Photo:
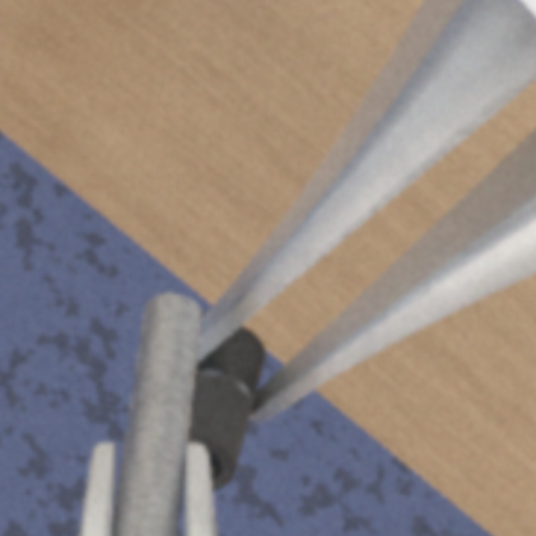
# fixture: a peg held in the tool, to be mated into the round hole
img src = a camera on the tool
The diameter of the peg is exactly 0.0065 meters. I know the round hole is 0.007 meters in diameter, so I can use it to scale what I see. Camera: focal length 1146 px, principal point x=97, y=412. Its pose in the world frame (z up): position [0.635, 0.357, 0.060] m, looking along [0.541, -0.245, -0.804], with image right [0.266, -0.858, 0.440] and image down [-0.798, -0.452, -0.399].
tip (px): x=172, y=311
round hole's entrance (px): x=195, y=463
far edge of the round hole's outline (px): x=189, y=480
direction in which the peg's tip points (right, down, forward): [0.14, -0.83, 0.53]
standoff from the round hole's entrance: 0.003 m
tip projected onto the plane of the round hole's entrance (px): x=178, y=297
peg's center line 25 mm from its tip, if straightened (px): x=114, y=469
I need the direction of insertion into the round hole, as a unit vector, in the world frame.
[0.98, -0.09, -0.16]
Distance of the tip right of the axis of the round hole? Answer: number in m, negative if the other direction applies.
-0.008
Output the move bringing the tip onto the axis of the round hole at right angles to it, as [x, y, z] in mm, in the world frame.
[-5.0, -16.5, -21.0]
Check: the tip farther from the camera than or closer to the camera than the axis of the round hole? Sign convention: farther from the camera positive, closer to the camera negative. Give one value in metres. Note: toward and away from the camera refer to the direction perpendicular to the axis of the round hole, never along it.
-0.026
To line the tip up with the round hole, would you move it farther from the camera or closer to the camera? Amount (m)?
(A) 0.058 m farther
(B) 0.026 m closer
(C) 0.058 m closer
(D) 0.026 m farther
D
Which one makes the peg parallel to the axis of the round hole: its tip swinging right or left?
right
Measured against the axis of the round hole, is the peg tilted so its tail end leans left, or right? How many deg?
right, 10°
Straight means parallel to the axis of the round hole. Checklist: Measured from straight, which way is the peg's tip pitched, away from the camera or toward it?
The tip is pitched 11° toward the camera.
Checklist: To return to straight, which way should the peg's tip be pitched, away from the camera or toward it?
The tip should be pitched 11° away from the camera.
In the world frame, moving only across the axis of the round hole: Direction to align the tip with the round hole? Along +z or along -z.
-z
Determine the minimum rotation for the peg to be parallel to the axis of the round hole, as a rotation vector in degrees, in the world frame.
[-1, 7, -13]
